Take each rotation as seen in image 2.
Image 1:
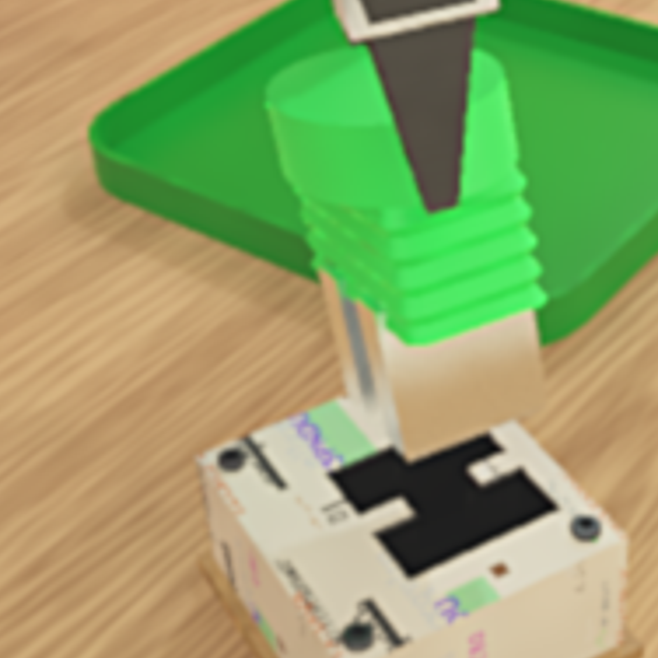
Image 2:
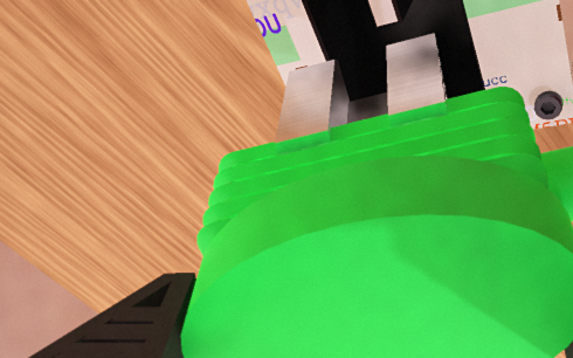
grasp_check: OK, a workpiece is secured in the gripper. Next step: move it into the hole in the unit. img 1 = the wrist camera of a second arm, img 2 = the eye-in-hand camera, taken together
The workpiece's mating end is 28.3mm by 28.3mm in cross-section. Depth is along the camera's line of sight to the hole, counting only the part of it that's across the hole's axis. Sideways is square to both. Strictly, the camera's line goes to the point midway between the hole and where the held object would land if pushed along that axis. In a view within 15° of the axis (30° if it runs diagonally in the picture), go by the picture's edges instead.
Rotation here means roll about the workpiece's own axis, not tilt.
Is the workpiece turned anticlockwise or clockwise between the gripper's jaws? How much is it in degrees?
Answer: 14 degrees anticlockwise
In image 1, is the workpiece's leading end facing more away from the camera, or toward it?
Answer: away
